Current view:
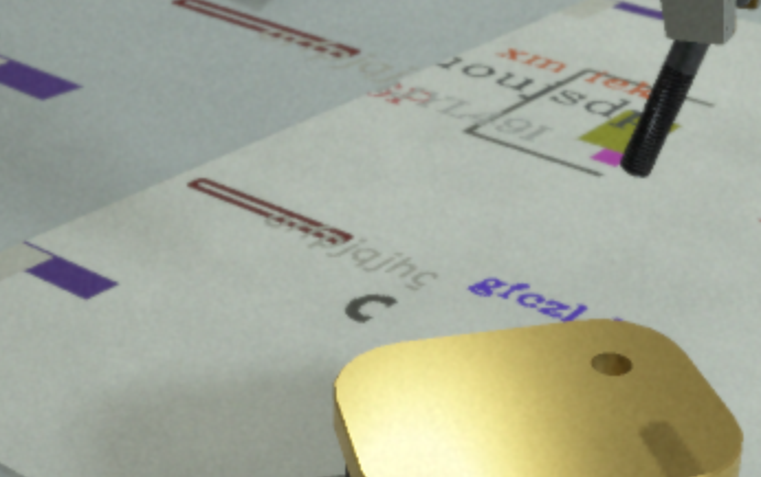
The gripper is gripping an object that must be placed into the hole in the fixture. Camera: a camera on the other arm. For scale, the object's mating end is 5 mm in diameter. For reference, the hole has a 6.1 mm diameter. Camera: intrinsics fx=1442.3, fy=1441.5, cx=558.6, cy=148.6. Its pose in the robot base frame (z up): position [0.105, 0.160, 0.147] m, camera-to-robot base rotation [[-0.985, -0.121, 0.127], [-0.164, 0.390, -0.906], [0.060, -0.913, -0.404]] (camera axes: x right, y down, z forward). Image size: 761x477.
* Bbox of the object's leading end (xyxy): [619, 157, 650, 178]
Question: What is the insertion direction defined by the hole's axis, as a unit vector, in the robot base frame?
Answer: [0.00, 0.00, -1.00]
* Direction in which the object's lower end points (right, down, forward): [-0.32, 0.78, 0.53]
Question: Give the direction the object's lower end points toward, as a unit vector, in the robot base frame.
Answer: [0.29, -0.12, -0.95]
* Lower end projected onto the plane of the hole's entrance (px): (621, 318)
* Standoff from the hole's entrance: 25 mm
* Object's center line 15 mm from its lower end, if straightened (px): (643, 71)
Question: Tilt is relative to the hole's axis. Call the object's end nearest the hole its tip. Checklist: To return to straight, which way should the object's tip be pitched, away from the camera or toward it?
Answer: The tip should be pitched 8.9° toward the camera.
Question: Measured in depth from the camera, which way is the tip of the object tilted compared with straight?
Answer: Away from the camera
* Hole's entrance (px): (611, 364)
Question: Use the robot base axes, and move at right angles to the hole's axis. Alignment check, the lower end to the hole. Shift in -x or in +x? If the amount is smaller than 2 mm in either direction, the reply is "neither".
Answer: neither
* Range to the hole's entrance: 21.0 cm
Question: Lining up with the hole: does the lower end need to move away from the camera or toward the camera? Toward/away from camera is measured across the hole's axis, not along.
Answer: Toward
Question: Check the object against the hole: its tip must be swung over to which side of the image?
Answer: Right
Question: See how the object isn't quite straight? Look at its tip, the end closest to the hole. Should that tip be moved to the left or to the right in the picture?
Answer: Right
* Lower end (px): (634, 168)
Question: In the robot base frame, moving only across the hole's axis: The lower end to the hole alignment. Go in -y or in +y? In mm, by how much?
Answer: 13 mm +y
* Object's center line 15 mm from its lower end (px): (672, 85)
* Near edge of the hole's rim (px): (610, 375)
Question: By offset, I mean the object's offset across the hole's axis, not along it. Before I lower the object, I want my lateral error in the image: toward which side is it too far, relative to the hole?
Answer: The right.
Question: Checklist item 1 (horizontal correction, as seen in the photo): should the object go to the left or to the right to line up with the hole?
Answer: Left
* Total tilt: 18.5°
